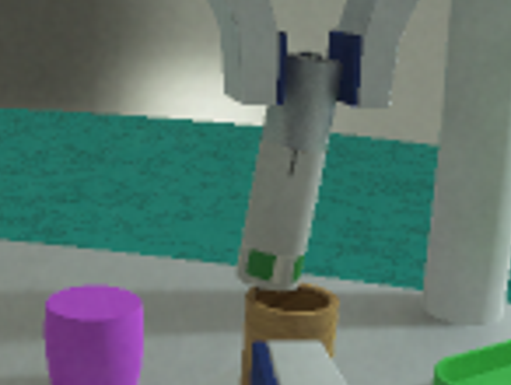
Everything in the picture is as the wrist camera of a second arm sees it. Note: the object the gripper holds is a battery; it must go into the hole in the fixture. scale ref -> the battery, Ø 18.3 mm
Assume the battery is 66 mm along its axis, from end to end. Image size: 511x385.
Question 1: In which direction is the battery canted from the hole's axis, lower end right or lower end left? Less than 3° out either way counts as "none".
left
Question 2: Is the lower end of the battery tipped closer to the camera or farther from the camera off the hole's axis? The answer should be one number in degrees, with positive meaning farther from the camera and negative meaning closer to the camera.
-2.5
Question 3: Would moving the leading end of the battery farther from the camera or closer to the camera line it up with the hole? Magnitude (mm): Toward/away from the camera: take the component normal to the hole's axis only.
Hard to tell from this view: probably between 8 mm closer and 5 mm farther. I'd look again from closer, or from another side.
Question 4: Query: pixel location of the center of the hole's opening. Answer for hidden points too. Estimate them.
(292, 297)
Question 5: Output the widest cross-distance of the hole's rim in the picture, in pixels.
74 px
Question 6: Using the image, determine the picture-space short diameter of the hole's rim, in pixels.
26 px
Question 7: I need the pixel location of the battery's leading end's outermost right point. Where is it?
(297, 287)
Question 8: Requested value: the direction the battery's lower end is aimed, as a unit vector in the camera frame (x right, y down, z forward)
[-0.14, 0.89, 0.43]
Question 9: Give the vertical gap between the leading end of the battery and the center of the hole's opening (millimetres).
2 mm
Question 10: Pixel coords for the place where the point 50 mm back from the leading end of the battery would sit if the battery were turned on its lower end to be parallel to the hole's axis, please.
(276, 108)
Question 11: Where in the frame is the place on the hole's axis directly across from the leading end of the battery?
(293, 289)
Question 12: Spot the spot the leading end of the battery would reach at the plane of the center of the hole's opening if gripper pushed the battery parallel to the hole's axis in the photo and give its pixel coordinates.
(265, 288)
